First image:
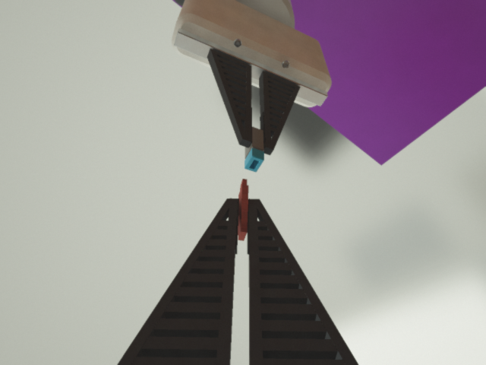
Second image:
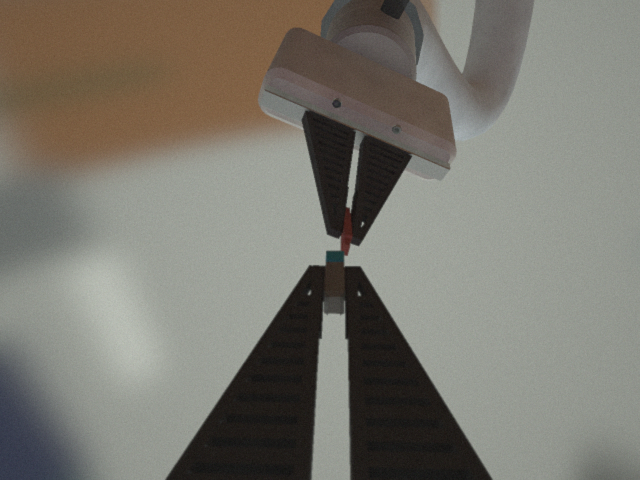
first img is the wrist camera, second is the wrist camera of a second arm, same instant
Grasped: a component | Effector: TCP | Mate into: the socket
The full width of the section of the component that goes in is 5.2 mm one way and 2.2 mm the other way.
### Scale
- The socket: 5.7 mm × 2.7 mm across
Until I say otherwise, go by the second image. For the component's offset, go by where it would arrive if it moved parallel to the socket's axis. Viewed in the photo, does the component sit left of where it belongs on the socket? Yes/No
No

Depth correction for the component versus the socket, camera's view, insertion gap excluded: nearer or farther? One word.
nearer
